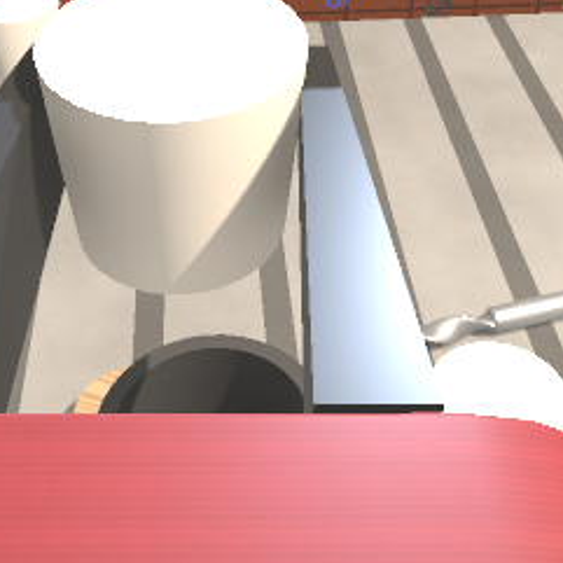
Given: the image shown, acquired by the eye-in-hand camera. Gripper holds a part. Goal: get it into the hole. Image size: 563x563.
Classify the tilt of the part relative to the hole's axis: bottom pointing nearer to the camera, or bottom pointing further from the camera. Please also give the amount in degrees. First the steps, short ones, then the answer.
Bottom at (182, 217)
30 mm back along its center line: (173, 48)
If it were straight, that would be at (170, 43)
The difference has a component of 4.5 px nearer to the camera
At about 3.89 px/mm, that's 4.5 / 3.89 = 1.2 mm
Its back end leans asin(1.2 / 30) = 2° that way, so its bottom points further from the camera
=> 2° further
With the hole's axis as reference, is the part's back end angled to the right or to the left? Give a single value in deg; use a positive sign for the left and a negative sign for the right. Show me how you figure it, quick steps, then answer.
Bottom at (182, 217)
30 mm back along its center line: (173, 48)
If it were straight, that would be at (170, 43)
The difference has a component of 2.7 px to the right
At about 7.68 px/mm, that's 2.7 / 7.68 = 0.4 mm
Its back end leans asin(0.4 / 30) = 1° that way, so its bottom points to the left
=> -1
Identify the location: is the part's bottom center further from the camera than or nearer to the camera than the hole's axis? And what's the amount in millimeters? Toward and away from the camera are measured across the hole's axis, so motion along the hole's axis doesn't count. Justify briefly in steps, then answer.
Bottom at (182, 217), hole at (212, 424)
Gap along the axis ≈ 42.9 mm
Pushed straight in, it lands at (195, 404)
Its miss has a component of 21.3 px further from the camera
Scale that way ≈ 4.79 px/mm
Offset = 21.3 / 4.79 = 4.4 mm
=> 4.4 mm further
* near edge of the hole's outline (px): (218, 513)
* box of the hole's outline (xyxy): [113, 348, 309, 513]
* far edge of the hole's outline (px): (206, 348)
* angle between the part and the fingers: 87°
